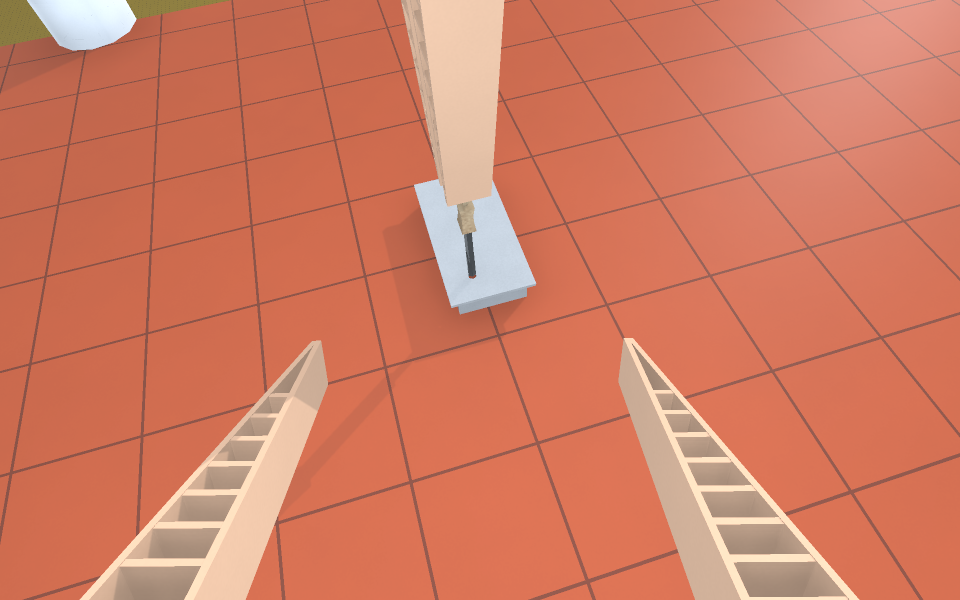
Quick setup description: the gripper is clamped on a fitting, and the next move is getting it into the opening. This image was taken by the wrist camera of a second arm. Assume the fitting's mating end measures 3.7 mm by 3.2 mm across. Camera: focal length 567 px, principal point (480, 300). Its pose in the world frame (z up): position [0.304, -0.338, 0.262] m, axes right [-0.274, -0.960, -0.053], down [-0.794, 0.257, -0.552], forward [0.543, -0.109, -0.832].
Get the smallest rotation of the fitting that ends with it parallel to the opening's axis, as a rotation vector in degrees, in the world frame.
[0, 0, 0]
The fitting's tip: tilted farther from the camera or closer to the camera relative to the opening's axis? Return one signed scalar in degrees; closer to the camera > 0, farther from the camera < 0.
0
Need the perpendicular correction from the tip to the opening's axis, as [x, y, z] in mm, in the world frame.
[0.0, 0.0, 0.0]
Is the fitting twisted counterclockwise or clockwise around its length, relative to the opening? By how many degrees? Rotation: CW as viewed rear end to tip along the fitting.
Unclear from this view: somewhere between 5° clockwise and 30° counterclockwise. A closer look or another angle would help.
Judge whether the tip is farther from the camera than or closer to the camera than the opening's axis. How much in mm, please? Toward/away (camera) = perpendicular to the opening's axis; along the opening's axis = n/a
0.0 mm
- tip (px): (472, 273)
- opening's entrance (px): (472, 275)
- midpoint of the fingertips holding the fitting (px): (464, 188)
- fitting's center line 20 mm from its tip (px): (468, 244)
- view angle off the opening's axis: 36°
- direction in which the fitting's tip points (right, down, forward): [0.05, 0.55, 0.83]
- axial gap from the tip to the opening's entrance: 1.4 mm
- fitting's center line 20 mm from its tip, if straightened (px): (468, 244)
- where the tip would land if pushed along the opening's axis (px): (472, 275)
